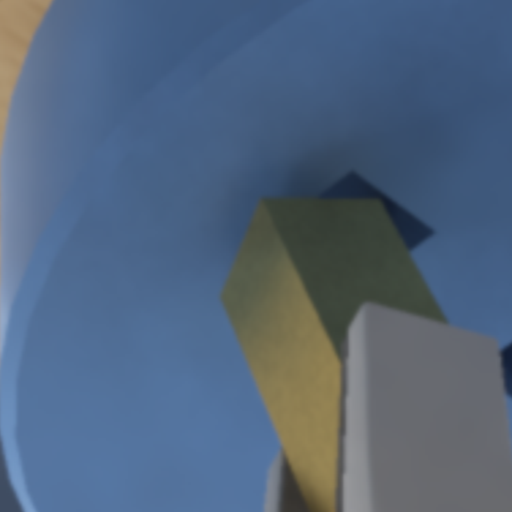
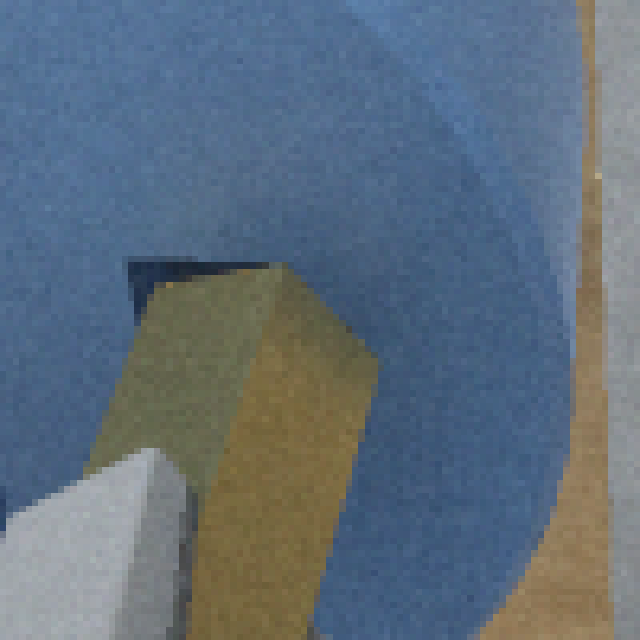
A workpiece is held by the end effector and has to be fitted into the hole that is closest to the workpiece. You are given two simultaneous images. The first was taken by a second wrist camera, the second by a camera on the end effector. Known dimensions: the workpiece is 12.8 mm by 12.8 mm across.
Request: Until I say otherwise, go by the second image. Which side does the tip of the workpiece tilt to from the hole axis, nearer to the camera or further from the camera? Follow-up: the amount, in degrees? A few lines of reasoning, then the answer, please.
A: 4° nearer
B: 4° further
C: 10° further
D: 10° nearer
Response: If it were straight, the workpiece would be seen about 51° from end-on
It's seen about 61° from end-on
Its tail end leans 61 - 51 = 10° further from the camera, so its tip points nearer to the camera
Answer: D
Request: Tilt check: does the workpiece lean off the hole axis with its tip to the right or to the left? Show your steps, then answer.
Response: Tip at [270, 316]
10 mm back along its center line: [230, 437]
If it were straight, that would be at [246, 428]
The difference has a component of 14.0 px to the left
At about 13.92 px/mm, that's 14.0 / 13.92 = 1.0 mm
Its tail end leans asin(1.0 / 10) = 6° that way, so its tip points to the right
Answer: right
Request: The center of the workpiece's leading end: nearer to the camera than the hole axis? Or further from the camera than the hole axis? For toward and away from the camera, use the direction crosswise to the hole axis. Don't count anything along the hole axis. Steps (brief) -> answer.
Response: The second image: tip at [270, 316], hole at [217, 319]
The first image: tip at [297, 242], hole at [345, 238]
Let g be the gap along the axis, d the offset away from the second image's camera, and s the offset to the right in the second image
s ≈ 3.9 mm
In the second image it looks -1.1 mm out along the axis: 0.79 g + 0.62 d - 0.01 s = -1.1
In the first image it looks -4.7 mm across the axis (right is positive): 0.96 d - 0.29 s = -4.7
Solving: g = 1.6 mm, d = -3.7 mm
Answer: nearer
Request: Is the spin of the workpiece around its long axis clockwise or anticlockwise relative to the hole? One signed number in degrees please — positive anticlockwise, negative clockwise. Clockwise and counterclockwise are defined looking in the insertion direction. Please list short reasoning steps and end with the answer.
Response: Across its tip, its midline runs from [227, 272] to [312, 358]
Matched to the hole, that would run from [259, 273] to [280, 356]
So it's rolled about 28° anticlockwise
Answer: +28
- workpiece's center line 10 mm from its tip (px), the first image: [333, 317]
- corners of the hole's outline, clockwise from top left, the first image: [252, 245], [352, 170], [436, 232], [339, 302]
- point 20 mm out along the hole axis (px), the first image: [382, 398]
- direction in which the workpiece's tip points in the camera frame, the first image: [-0.37, -0.60, 0.71]
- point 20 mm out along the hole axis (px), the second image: [161, 553]
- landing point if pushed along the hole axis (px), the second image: [273, 299]
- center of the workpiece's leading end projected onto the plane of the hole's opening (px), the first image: [294, 231]
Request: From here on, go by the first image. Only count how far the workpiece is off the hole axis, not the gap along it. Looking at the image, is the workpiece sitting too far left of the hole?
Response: Yes
